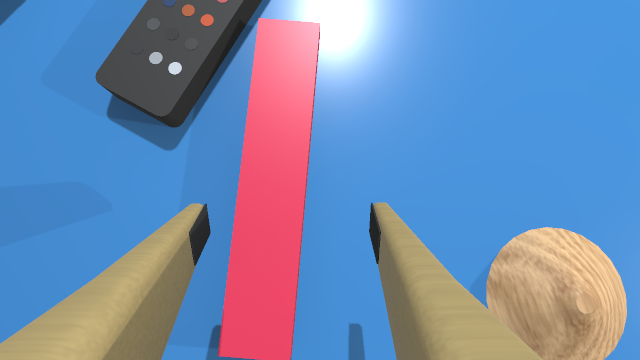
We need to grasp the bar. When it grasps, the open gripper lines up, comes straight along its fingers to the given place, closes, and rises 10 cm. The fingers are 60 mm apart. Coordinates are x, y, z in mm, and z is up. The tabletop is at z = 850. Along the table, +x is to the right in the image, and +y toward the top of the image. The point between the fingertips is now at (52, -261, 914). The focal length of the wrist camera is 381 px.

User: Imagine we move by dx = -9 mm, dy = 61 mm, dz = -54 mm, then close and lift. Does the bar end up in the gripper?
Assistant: Yes

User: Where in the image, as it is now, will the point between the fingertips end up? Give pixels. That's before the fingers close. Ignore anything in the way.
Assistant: (281, 113)

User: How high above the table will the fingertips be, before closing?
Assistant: 10 mm

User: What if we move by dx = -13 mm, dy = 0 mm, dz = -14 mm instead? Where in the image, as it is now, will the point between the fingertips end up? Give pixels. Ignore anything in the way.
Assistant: (260, 220)

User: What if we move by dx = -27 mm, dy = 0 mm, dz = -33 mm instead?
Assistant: (236, 224)

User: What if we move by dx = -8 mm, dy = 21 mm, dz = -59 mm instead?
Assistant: (282, 188)
